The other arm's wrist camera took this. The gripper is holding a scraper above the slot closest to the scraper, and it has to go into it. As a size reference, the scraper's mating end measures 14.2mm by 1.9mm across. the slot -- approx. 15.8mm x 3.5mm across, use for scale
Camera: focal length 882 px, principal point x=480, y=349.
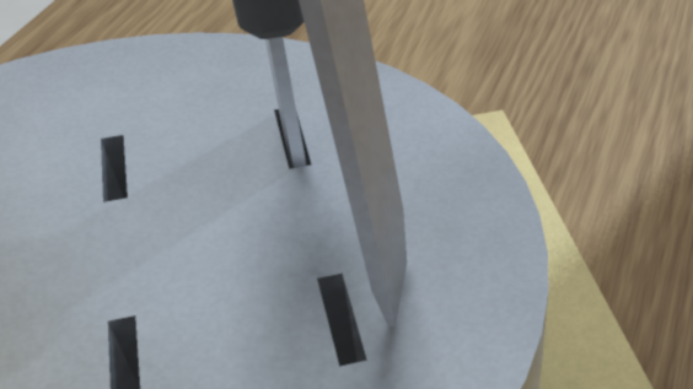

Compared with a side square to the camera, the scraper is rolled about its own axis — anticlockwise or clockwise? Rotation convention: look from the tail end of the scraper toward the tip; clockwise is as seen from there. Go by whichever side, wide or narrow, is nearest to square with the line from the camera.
Clockwise
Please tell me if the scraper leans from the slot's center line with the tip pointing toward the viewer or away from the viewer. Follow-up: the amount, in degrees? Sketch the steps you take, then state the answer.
If it were straight, the scraper would be seen about 44° from end-on
It's seen about 44° from end-on
Its tail end leans 44 - 44 = 0°
Final answer: 0°
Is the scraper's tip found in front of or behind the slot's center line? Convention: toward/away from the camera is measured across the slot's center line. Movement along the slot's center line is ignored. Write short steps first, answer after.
Tip at x=397, y=293, slot at x=341, y=317
Gap along the axis ≈ 0.3 mm
Pushed straight in, it lands at x=398, y=294
Its miss has a component of 15.4 px away from the viewer
Scale that way ≈ 5.63 px/mm
Offset = 15.4 / 5.63 = 2.7 mm
Final answer: Behind
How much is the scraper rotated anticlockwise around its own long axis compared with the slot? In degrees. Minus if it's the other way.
-21
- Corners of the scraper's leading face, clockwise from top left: x=400, y=262, x=407, y=262, x=395, y=326, x=388, y=326
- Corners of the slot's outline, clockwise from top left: x=316, y=278, x=342, y=273, x=367, y=360, x=339, y=366
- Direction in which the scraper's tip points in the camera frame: [0.07, 0.63, 0.77]
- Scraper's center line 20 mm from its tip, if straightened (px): x=385, y=170
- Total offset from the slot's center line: 8.1 mm
